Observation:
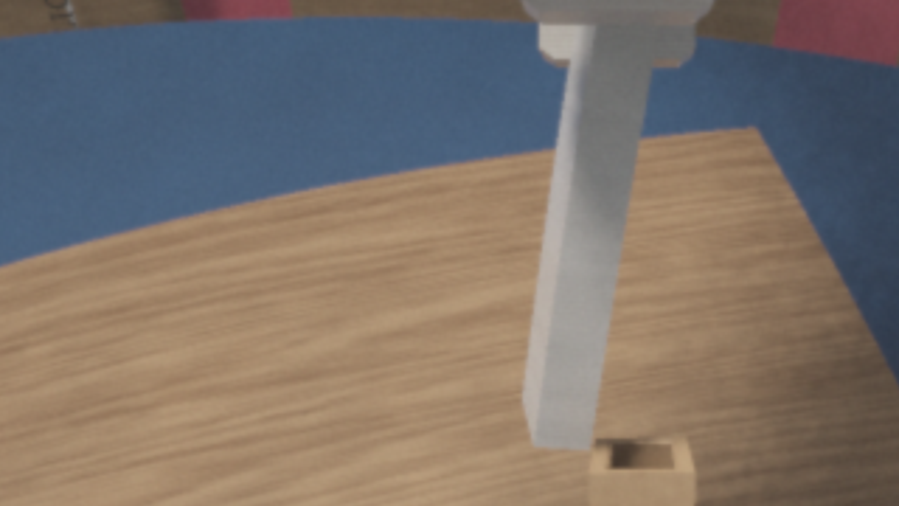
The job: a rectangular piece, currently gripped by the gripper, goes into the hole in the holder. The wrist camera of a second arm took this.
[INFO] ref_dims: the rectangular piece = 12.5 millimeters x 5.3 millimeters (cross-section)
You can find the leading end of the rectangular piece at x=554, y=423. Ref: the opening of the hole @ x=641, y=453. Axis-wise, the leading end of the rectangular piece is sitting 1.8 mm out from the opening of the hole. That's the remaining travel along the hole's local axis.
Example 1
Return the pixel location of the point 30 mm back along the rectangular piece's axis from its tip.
x=599, y=118
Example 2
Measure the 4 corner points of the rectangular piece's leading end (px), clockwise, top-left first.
x=522, y=398, x=572, y=402, x=589, y=450, x=533, y=446
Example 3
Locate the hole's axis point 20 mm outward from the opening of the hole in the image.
x=640, y=236
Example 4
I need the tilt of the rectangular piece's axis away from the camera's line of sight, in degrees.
69°
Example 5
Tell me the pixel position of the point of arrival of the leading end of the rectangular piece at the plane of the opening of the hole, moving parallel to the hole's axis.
x=554, y=441
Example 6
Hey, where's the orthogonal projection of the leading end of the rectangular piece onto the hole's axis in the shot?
x=641, y=434
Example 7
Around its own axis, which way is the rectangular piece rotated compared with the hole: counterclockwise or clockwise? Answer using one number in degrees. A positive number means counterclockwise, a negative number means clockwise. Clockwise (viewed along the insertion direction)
12
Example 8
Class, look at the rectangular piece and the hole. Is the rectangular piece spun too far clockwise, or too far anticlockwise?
anticlockwise
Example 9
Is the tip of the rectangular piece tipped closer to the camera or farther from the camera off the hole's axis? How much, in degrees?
farther, 12°
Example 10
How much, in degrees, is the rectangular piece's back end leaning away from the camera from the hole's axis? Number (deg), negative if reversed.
-12
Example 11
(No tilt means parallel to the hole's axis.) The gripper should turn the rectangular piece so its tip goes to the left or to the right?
So the tip goes to the right.
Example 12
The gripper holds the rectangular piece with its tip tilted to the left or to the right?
The tip is tilted to the left.
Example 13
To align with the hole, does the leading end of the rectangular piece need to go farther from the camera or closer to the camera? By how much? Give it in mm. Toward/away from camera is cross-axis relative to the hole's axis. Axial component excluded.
closer, 6.8 mm
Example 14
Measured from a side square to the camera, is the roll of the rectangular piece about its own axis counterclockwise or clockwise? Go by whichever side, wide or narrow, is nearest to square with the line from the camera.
counterclockwise
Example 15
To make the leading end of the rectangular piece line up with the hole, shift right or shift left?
right
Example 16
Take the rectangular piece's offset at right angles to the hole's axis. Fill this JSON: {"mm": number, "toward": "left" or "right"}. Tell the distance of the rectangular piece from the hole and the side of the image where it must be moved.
{"mm": 8.3, "toward": "right"}
